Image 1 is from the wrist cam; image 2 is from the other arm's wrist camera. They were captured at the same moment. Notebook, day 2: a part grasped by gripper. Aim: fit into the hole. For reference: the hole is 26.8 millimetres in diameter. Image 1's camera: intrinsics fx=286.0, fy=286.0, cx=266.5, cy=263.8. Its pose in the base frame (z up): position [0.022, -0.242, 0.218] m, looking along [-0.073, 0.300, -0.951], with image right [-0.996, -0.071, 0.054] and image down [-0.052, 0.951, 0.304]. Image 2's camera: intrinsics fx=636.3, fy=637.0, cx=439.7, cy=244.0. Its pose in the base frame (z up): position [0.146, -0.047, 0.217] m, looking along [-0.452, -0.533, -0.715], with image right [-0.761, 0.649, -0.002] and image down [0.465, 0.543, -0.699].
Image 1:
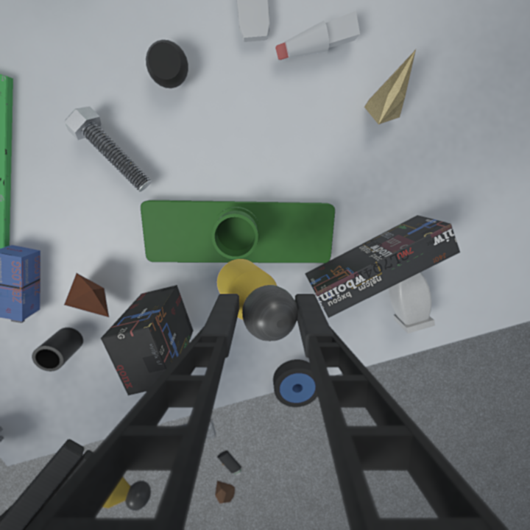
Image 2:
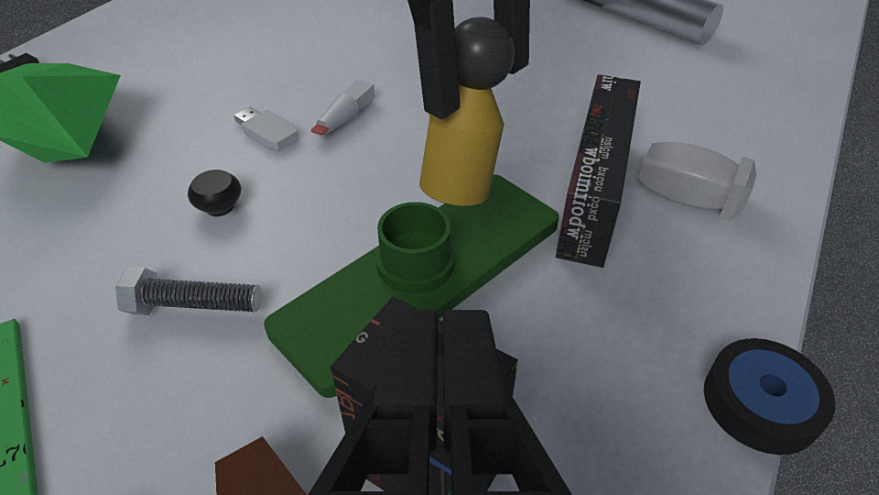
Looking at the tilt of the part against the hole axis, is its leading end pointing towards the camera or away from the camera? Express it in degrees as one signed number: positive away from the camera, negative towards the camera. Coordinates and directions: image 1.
8
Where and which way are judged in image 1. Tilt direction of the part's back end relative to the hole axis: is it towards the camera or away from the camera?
Towards
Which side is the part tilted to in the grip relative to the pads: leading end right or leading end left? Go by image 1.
Left
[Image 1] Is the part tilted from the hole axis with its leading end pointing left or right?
Left
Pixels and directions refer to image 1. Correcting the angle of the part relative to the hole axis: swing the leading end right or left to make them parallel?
Right
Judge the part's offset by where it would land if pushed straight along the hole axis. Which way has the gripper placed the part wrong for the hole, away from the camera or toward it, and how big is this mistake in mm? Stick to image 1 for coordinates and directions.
Away from the camera, 18.6 mm.
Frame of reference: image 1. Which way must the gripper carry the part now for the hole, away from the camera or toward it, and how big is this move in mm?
Toward the camera, 18.6 mm.
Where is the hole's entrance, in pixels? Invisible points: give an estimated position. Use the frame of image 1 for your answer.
[234, 237]
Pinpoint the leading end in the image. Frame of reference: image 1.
[239, 280]
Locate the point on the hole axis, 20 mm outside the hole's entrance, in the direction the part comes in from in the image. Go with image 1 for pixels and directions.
[233, 244]
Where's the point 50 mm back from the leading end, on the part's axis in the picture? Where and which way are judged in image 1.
[269, 312]
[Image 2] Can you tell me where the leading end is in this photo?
[453, 190]
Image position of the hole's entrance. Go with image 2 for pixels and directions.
[414, 226]
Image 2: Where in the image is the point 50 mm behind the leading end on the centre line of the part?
[478, 55]
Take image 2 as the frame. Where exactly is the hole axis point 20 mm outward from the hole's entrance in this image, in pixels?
[412, 190]
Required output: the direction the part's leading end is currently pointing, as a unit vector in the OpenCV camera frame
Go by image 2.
[-0.16, 0.85, 0.50]
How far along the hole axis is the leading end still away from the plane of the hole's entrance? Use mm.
30.0 mm
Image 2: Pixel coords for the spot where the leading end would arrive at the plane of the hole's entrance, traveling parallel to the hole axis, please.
[452, 246]
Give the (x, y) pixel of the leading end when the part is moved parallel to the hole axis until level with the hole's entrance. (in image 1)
[240, 265]
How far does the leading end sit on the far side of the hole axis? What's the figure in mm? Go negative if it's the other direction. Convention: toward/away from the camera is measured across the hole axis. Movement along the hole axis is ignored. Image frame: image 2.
-11.8
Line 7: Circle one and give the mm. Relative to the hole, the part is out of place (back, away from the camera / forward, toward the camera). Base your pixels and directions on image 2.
Forward, toward the camera, 11.8 mm
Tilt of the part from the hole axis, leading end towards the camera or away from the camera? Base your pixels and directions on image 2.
Towards
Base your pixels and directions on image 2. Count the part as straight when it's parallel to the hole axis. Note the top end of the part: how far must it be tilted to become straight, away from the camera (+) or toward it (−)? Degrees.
-15°
